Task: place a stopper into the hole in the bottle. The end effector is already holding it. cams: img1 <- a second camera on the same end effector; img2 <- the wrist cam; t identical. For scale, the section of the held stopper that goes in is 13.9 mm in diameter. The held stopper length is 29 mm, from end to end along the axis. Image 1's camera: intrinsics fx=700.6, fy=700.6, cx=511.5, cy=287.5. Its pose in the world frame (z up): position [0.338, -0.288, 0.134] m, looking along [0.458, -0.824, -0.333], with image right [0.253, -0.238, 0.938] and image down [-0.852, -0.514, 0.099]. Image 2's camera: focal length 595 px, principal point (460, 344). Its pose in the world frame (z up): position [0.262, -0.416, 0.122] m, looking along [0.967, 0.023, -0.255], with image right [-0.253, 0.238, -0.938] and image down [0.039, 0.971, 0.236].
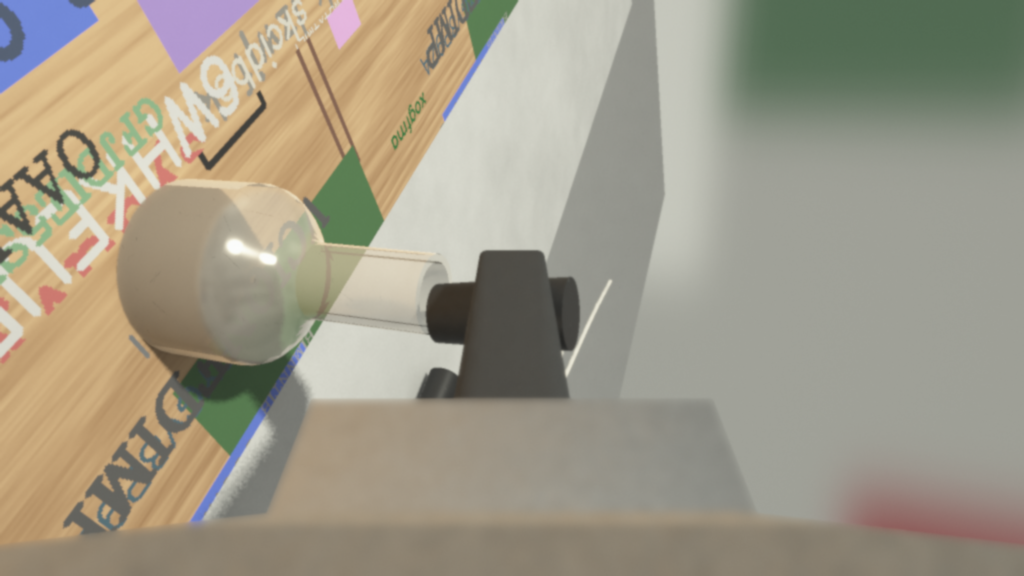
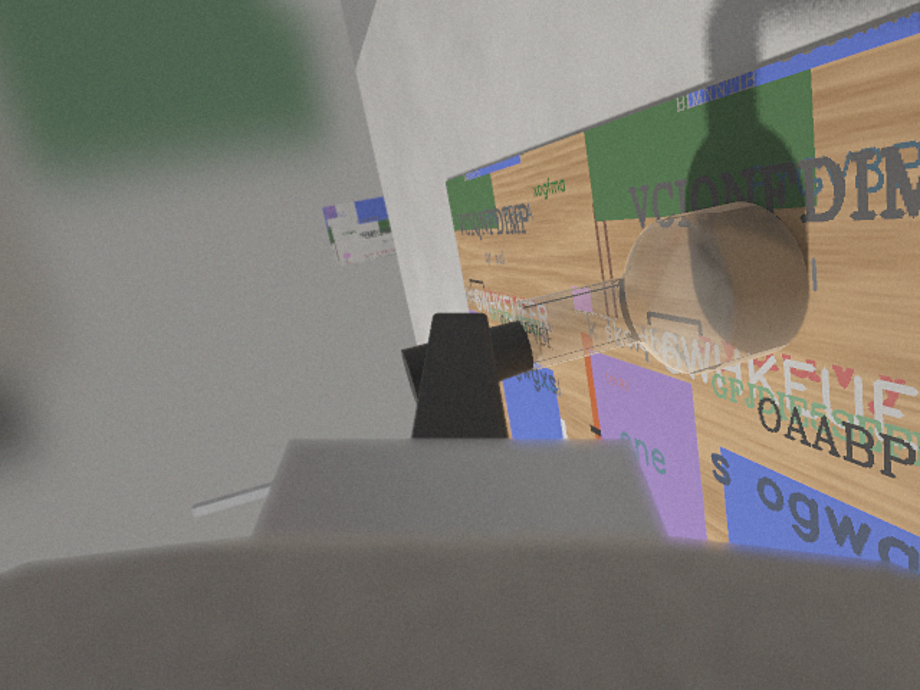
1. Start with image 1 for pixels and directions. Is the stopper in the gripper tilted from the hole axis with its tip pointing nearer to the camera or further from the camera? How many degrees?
0°
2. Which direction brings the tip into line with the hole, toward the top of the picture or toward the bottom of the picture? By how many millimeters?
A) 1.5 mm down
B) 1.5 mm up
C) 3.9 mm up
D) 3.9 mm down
C
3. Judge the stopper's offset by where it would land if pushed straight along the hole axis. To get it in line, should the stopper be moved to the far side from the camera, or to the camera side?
To the far side from the camera, 4.2 mm.
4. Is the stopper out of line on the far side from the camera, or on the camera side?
On the camera side, 4.2 mm.
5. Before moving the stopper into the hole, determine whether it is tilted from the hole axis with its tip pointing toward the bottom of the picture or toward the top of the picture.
down
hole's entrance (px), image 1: (434, 294)
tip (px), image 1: (438, 313)
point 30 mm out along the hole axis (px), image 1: (567, 309)
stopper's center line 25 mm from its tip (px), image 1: (553, 313)
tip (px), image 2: (523, 345)
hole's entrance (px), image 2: (526, 335)
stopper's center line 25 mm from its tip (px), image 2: (425, 375)
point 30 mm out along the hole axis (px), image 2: (412, 364)
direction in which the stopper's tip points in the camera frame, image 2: [0.95, -0.28, 0.16]
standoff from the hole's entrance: 3.4 mm
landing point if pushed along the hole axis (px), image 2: (536, 342)
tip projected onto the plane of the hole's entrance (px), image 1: (424, 311)
